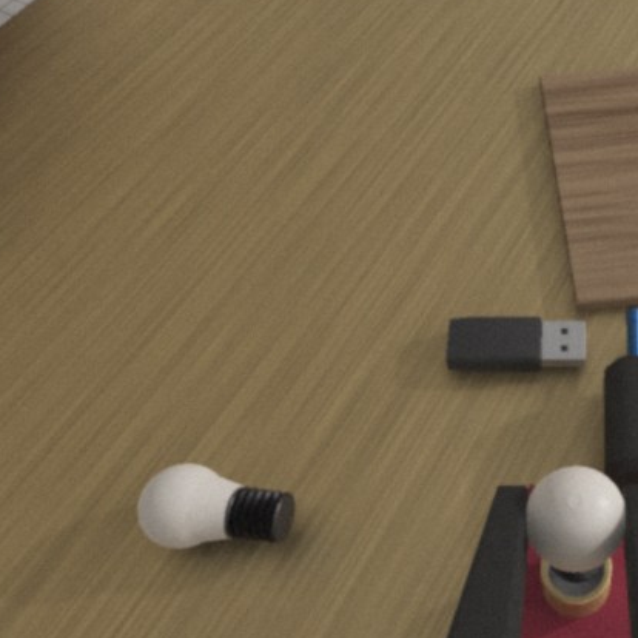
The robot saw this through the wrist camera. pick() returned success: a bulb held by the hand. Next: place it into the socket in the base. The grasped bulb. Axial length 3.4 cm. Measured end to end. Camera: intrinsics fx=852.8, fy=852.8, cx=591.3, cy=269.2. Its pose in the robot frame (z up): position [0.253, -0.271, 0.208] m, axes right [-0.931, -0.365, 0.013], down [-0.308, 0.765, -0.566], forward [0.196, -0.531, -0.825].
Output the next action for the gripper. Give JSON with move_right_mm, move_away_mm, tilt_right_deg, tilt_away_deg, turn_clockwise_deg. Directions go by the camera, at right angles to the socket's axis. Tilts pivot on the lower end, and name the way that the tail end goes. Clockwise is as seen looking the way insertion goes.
{"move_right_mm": 0.0, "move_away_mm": -0.2, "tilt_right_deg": 0, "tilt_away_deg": 0, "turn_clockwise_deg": 0}
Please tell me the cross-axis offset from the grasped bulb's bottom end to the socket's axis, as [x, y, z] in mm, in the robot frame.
[-0.1, 0.2, 0.0]
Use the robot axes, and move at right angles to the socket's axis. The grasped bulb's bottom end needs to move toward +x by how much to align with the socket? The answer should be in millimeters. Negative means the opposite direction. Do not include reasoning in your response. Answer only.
0
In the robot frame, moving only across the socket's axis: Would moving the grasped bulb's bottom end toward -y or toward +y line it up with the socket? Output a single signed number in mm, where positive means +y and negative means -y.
0
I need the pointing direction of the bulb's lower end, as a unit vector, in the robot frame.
[0.00, 0.00, -1.00]
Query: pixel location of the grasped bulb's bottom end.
[576, 555]
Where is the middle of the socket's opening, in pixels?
[576, 566]
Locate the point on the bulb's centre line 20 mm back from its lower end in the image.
[575, 525]
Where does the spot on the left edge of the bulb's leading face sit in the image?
[549, 556]
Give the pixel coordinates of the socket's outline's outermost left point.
[547, 567]
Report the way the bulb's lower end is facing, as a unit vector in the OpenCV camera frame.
[-0.01, 0.57, 0.82]
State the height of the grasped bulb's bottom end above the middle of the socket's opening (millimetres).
7 mm
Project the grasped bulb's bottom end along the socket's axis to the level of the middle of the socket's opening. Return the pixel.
[576, 565]
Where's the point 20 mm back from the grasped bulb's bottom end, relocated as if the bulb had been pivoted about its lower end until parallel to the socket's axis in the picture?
[575, 525]
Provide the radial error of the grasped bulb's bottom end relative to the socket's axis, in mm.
0 mm
